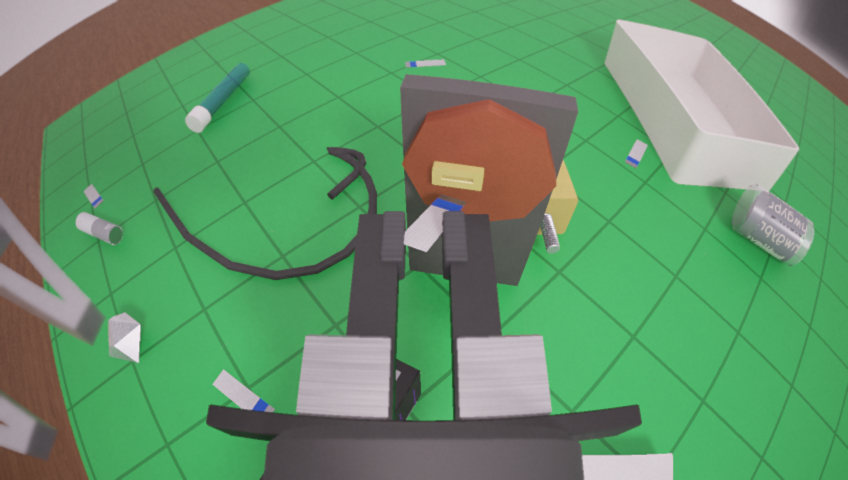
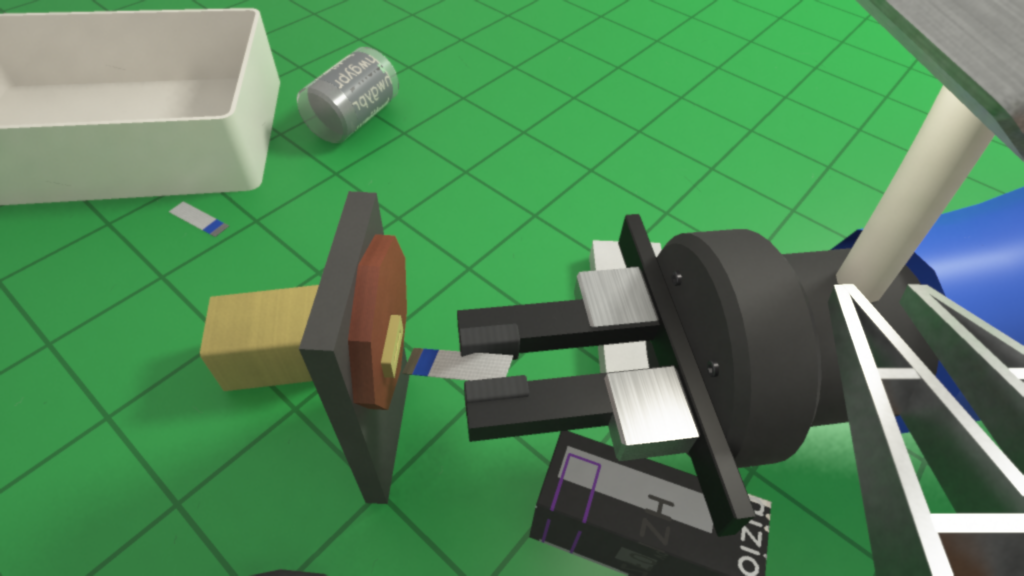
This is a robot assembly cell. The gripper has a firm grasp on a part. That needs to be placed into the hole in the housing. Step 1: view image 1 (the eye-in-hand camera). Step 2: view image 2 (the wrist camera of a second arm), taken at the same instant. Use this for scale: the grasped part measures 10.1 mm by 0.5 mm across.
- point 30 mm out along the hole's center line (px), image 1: (445, 245)
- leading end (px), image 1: (453, 198)
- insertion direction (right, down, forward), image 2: [-1.00, -0.06, -0.01]
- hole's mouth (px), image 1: (457, 179)
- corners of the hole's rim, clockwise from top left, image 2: (400, 330), (400, 333), (394, 362), (394, 359)
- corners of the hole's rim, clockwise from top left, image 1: (441, 175), (472, 179), (472, 183), (441, 178)
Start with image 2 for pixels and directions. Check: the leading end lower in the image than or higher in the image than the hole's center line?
lower
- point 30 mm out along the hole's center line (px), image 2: (490, 351)
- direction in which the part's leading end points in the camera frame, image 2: [-0.91, -0.02, 0.42]
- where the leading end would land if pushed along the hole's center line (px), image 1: (454, 193)
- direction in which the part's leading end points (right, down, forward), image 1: [0.40, -0.47, 0.78]
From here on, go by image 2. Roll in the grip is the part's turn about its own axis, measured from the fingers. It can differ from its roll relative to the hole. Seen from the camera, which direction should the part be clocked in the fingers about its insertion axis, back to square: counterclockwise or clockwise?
counterclockwise
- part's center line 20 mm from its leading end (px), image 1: (433, 221)
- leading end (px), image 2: (408, 360)
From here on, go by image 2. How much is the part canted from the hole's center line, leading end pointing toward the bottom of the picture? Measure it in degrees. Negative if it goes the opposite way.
-1
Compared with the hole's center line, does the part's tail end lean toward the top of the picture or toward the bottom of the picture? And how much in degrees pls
1° down
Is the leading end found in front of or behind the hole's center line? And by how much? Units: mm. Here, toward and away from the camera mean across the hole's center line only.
6.2 mm behind
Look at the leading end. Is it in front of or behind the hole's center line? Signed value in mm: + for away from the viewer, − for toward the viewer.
6.2
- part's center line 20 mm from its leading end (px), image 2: (460, 365)
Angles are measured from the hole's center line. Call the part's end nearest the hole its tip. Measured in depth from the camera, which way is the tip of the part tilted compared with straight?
Away from the camera
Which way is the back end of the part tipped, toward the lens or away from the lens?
Toward the lens
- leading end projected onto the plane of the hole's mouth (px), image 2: (399, 360)
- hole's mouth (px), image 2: (397, 346)
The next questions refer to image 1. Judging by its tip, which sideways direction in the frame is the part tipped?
Right
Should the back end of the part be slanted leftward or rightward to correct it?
It should be slanted rightward.
